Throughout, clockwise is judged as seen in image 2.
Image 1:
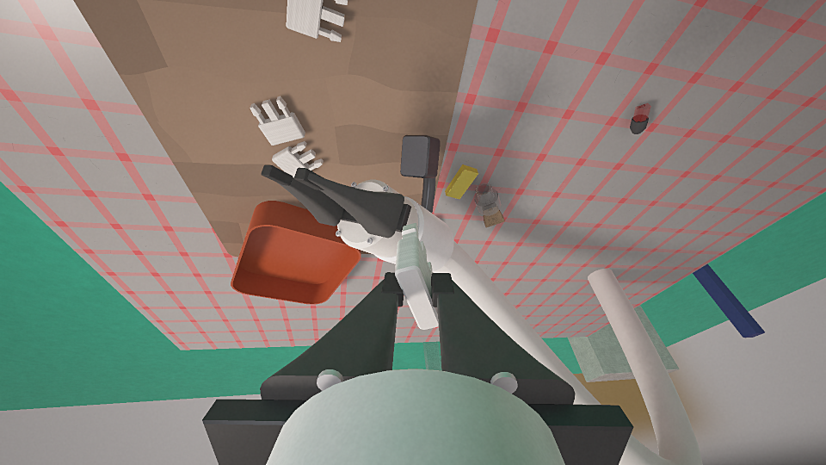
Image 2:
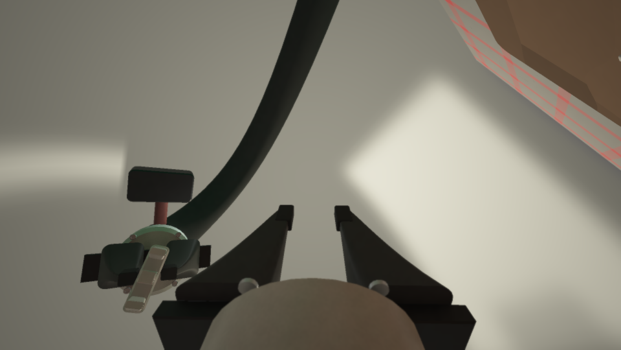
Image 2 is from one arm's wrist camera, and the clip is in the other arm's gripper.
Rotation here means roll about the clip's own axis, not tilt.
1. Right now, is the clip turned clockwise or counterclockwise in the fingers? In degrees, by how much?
18 degrees clockwise
